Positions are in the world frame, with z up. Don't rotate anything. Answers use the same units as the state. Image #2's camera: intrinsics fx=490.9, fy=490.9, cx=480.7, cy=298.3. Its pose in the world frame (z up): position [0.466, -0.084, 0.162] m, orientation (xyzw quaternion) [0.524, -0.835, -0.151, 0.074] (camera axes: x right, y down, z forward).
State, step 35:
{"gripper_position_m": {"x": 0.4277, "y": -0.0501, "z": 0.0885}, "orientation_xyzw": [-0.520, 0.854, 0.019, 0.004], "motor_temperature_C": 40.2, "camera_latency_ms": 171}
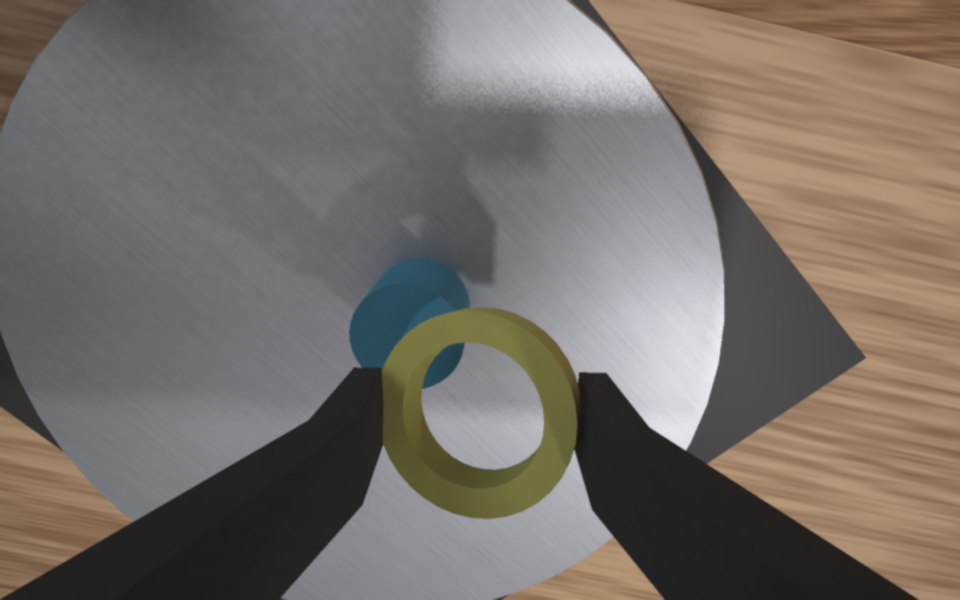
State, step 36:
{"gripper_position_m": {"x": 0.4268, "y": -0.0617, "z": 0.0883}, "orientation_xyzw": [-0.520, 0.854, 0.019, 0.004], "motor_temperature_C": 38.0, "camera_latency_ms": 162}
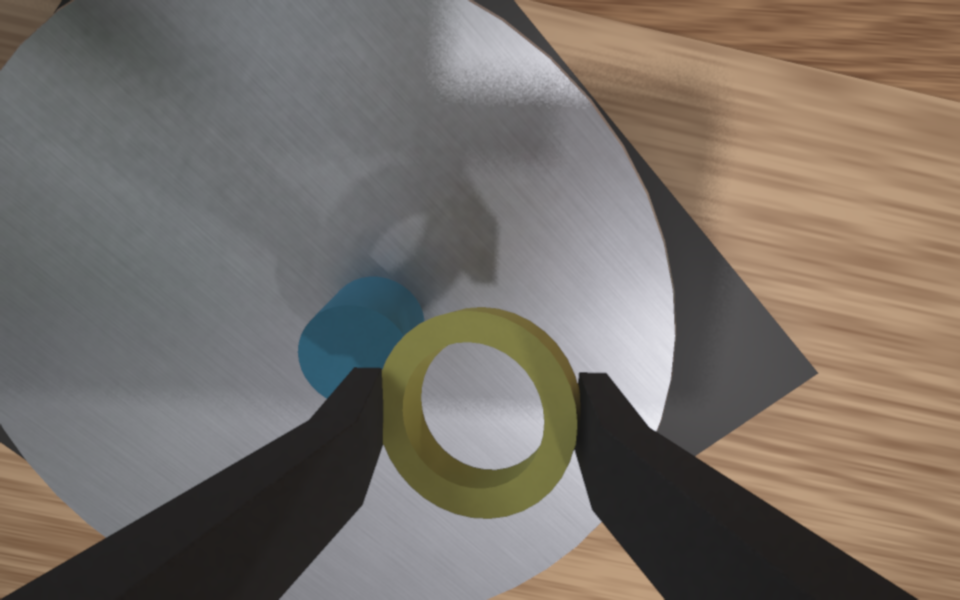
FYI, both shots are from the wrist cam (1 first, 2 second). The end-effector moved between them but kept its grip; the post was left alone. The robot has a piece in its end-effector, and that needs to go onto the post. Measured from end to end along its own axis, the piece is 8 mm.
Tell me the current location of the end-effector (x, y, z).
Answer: {"x": 0.4268, "y": -0.0617, "z": 0.0883}
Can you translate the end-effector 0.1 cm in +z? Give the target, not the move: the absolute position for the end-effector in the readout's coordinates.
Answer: {"x": 0.4268, "y": -0.0617, "z": 0.0893}
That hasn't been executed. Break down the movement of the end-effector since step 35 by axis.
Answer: {"x": -0.0009, "y": -0.0116, "z": -0.0002}
